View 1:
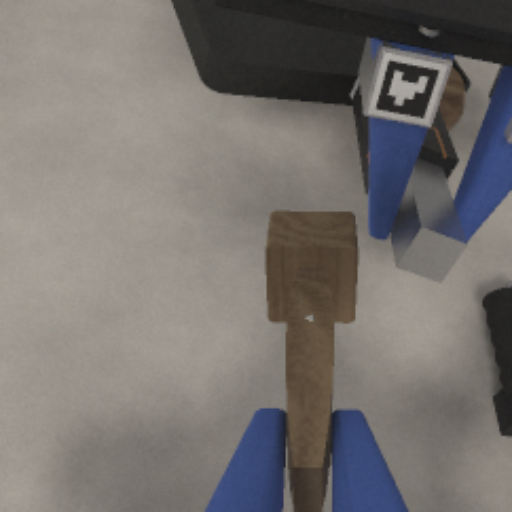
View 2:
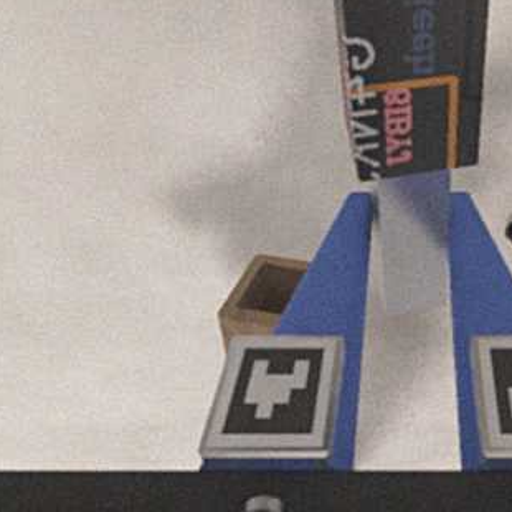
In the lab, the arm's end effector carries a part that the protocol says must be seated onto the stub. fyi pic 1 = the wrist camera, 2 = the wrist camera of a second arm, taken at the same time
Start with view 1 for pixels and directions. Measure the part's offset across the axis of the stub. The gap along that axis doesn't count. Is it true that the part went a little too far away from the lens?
No
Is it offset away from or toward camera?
Toward
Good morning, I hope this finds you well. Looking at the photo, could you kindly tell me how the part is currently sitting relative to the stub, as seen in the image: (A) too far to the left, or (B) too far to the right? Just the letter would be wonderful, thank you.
A
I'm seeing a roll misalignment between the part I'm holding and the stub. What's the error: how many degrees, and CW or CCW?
23° CCW
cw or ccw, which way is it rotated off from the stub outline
ccw
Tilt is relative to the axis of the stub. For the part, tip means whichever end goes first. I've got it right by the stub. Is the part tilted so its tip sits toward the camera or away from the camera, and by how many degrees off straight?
Tip away from the camera, 5°
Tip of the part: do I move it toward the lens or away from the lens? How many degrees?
Toward the lens, 5°
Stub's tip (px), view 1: (431, 256)
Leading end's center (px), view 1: (312, 248)
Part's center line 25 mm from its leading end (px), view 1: (311, 301)
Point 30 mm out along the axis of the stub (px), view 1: (450, 329)
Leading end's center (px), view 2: (277, 288)
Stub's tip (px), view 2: (410, 286)
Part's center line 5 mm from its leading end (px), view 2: (279, 303)
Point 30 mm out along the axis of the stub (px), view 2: (411, 360)
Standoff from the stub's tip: 2 mm
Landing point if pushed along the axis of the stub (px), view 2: (276, 281)
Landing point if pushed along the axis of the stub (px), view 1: (312, 242)
